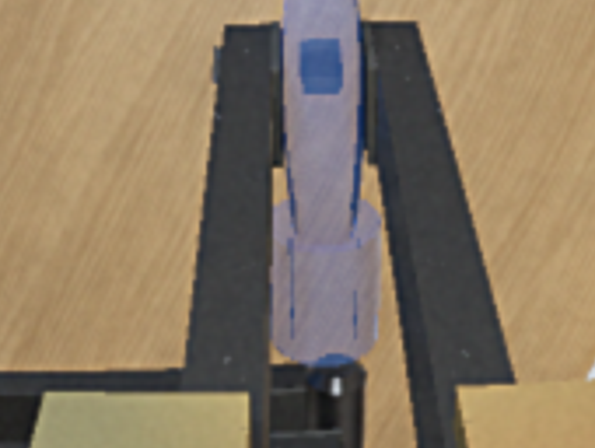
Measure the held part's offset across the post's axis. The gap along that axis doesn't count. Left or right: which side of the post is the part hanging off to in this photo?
left
